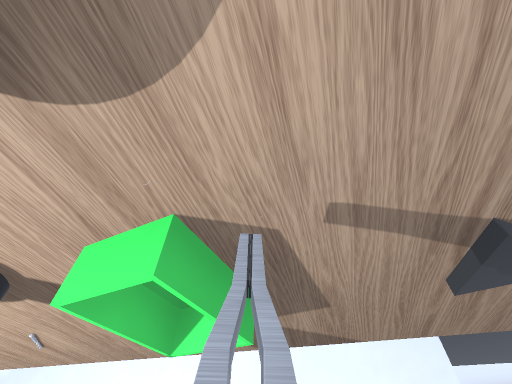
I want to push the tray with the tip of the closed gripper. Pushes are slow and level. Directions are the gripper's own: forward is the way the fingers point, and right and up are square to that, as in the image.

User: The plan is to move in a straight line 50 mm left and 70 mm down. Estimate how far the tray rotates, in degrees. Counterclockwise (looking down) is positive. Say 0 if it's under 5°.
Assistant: 0
